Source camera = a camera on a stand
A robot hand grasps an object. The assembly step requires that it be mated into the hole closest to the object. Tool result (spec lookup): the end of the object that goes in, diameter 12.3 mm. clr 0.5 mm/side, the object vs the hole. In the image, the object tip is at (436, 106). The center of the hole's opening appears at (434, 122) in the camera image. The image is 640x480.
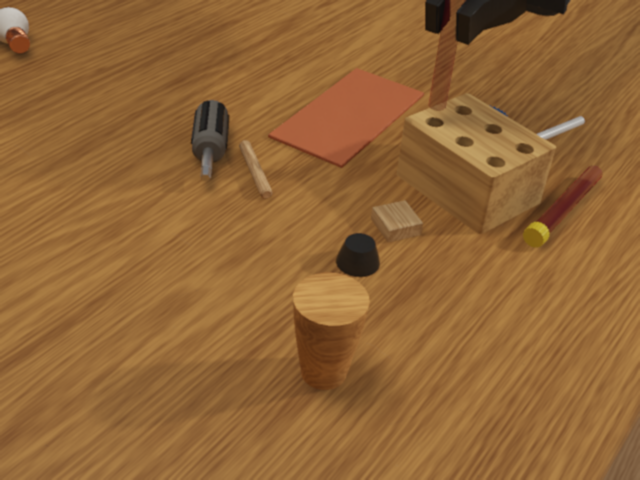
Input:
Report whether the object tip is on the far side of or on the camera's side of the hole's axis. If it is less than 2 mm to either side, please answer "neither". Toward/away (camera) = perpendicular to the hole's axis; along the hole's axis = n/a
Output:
neither
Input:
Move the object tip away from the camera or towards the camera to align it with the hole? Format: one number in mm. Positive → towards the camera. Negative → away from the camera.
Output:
0
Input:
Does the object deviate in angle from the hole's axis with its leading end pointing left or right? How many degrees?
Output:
0.0°
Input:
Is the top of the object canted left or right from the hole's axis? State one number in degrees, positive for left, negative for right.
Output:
0.0
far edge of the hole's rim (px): (435, 117)
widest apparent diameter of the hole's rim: 19 px
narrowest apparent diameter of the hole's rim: 10 px
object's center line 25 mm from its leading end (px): (442, 75)
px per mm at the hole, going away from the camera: 0.7
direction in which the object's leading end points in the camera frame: [-0.07, 0.77, 0.63]
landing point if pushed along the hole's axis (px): (434, 122)
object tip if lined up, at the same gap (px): (437, 106)
